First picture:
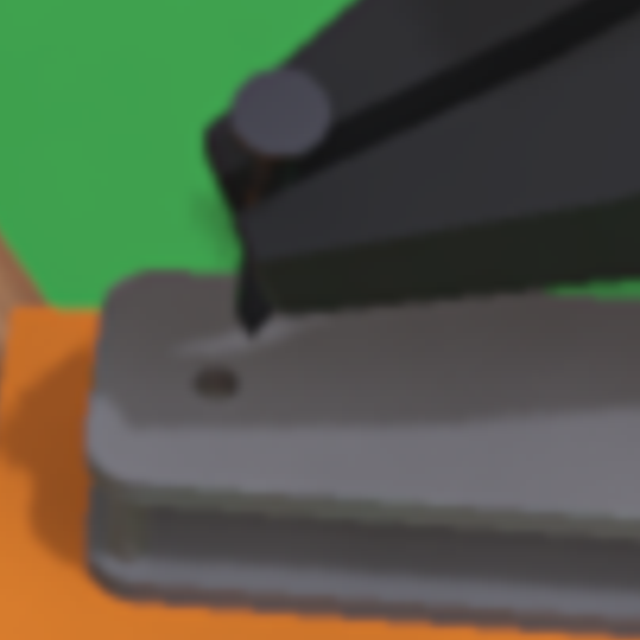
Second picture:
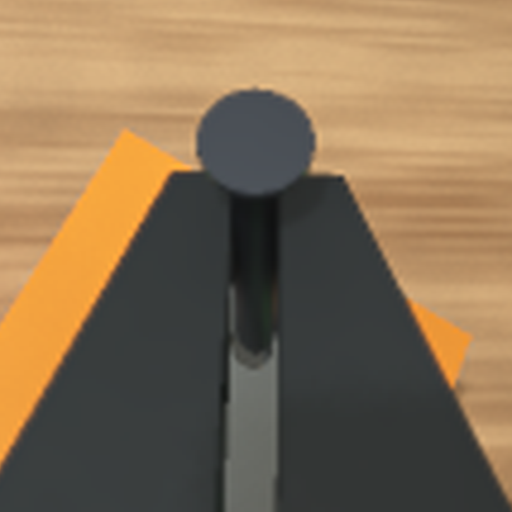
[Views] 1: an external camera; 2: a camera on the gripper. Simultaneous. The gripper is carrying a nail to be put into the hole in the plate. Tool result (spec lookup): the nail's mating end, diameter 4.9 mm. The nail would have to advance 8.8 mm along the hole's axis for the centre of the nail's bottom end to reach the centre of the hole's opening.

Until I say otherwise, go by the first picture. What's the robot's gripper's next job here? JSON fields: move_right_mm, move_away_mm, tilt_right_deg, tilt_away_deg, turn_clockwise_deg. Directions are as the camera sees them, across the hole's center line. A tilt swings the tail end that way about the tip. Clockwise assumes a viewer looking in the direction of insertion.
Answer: {"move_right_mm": -3.8, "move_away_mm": 0.5, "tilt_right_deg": -2, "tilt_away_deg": 17, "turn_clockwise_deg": 0}
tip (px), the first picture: (250, 336)
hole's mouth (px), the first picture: (216, 383)
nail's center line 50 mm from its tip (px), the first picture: (278, 122)
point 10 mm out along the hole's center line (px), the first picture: (218, 324)
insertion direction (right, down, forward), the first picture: [0.03, 0.67, 0.74]
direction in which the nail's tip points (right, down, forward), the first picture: [0.02, 0.42, 0.91]
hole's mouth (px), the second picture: (251, 346)
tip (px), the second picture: (255, 353)
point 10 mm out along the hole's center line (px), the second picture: (274, 324)
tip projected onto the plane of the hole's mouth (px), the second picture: (236, 371)
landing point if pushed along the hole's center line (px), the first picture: (248, 387)
